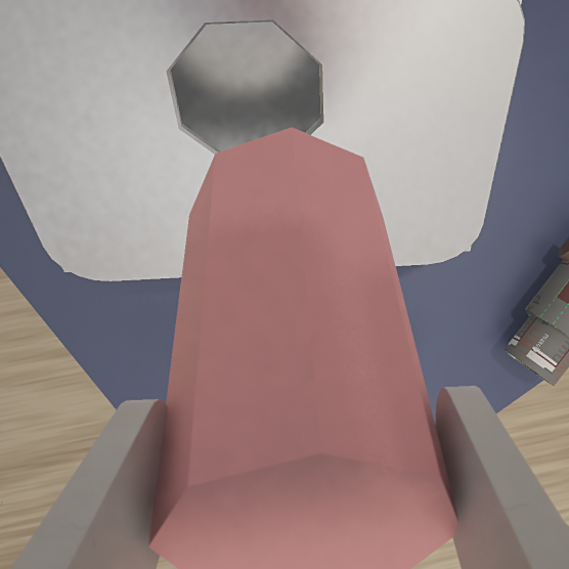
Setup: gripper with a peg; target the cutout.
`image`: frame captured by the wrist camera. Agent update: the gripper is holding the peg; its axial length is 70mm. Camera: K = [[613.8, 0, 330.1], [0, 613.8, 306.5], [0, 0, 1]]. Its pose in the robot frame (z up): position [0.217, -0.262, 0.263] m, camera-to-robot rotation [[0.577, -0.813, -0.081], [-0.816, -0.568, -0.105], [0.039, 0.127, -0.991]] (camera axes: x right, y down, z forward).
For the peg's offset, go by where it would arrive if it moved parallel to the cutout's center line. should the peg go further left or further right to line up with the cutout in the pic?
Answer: further left
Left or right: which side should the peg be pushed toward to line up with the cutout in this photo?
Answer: left
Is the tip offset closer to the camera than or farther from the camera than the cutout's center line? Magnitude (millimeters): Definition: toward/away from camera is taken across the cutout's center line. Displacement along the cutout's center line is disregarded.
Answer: Closer, 1 mm
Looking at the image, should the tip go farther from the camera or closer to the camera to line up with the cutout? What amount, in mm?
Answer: Farther, 1 mm
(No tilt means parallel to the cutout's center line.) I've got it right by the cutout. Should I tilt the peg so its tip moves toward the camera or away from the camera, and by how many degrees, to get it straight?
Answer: Tip toward the camera, 2°
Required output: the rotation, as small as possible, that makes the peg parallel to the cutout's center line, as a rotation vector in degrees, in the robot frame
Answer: [0, -3, -1]
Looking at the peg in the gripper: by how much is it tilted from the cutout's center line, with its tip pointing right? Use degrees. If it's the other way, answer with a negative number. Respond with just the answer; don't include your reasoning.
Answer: -1
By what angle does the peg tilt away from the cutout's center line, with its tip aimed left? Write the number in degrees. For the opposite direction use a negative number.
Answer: 1
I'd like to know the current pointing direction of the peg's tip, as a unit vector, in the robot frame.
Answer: [0.46, 0.40, -0.79]
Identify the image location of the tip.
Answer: (288, 216)
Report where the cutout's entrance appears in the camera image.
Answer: (248, 97)
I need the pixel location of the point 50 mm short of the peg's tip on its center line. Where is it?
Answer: (301, 411)
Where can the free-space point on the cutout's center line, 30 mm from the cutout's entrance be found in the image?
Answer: (244, 162)
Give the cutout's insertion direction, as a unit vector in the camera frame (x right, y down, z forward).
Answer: [-0.06, -0.73, 0.68]
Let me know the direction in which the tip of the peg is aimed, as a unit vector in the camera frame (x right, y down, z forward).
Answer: [-0.09, -0.70, 0.71]
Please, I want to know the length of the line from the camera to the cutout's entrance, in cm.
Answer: 17.3 cm
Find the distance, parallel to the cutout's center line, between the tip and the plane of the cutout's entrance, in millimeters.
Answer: 50 mm
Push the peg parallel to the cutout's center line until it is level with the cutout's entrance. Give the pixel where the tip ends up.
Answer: (285, 96)
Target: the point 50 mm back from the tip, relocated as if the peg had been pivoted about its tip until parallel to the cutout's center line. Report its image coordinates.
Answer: (293, 419)
